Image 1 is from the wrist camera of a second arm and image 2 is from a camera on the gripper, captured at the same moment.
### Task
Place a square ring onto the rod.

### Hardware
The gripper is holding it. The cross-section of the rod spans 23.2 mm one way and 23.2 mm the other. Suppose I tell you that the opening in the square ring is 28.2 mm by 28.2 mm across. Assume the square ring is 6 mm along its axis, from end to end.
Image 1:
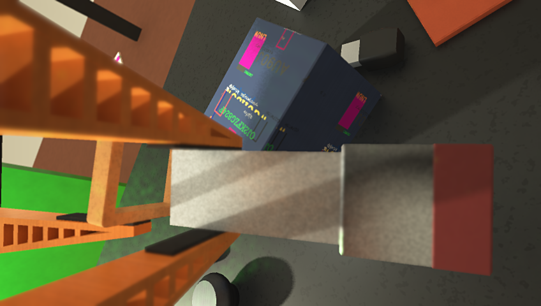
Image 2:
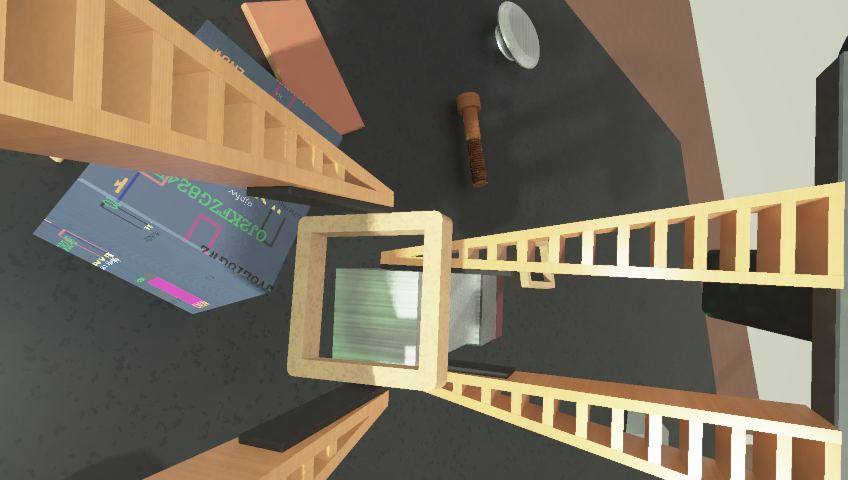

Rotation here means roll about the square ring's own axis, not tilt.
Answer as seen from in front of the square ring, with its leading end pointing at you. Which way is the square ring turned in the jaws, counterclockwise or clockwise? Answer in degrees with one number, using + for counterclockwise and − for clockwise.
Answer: -2
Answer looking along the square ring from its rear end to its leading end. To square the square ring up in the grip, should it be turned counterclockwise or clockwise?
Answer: clockwise
